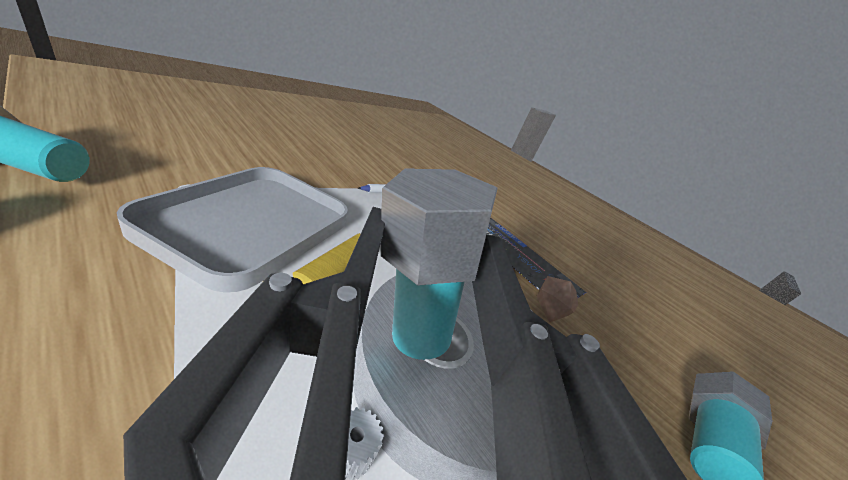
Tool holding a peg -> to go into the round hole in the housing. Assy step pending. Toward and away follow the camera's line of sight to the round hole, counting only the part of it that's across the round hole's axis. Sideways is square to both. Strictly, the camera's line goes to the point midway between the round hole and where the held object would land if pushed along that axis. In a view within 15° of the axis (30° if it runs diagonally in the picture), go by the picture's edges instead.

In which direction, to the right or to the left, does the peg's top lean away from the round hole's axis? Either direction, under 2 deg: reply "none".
left
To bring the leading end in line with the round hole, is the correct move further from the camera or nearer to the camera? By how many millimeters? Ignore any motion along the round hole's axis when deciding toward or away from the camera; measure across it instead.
16 mm further
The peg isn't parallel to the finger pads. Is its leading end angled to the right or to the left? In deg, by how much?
10 deg right
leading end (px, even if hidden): [421, 336]
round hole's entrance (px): [441, 335]
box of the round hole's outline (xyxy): [414, 312, 468, 361]
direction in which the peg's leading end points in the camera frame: [-0.10, 0.83, 0.55]
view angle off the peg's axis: 41 deg
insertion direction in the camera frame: [-0.30, 0.78, 0.55]
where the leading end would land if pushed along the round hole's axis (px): [416, 347]
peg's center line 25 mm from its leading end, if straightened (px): [438, 302]
